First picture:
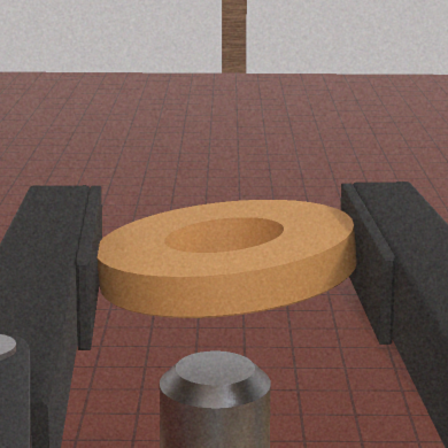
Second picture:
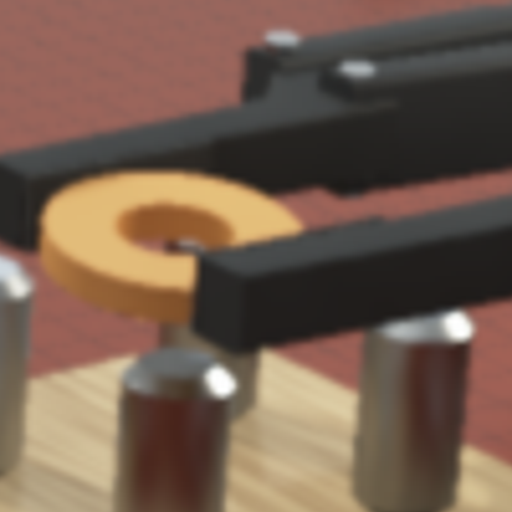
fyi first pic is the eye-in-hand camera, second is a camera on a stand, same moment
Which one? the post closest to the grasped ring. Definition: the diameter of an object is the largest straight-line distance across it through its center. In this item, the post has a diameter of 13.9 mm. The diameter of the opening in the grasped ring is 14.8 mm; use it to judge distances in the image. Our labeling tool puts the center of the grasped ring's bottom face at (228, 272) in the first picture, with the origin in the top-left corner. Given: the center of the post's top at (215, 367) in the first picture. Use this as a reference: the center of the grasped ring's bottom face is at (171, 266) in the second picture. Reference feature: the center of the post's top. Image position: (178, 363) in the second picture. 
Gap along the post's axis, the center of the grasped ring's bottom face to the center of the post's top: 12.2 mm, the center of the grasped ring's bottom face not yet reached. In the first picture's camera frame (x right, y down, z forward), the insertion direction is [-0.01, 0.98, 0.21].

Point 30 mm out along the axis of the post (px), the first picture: (216, 133)
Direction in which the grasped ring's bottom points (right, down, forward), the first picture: [0.10, 0.98, 0.17]
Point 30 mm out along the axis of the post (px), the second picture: (194, 128)
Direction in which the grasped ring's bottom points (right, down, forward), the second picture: [-0.09, 0.89, 0.45]
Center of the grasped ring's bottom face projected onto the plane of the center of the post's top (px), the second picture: (164, 360)
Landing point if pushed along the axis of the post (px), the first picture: (227, 364)
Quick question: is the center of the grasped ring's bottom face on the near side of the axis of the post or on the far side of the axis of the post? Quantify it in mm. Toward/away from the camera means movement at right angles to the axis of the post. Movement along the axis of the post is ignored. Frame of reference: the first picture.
Far side, 0.9 mm
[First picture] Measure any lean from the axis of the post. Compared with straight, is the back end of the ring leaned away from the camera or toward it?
Away from the camera
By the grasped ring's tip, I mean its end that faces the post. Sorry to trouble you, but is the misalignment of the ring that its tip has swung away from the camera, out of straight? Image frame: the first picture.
No
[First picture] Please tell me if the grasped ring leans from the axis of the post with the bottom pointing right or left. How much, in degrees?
Right, 6 deg
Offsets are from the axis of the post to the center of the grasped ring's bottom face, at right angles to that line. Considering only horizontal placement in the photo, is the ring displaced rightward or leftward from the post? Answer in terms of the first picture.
It's displaced rightward.
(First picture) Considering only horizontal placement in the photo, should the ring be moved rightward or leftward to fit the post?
It should be moved leftward.
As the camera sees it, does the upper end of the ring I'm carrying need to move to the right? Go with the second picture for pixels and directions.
No
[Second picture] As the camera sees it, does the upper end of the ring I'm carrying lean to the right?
Yes
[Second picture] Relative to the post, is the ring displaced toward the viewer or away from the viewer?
Away from the viewer
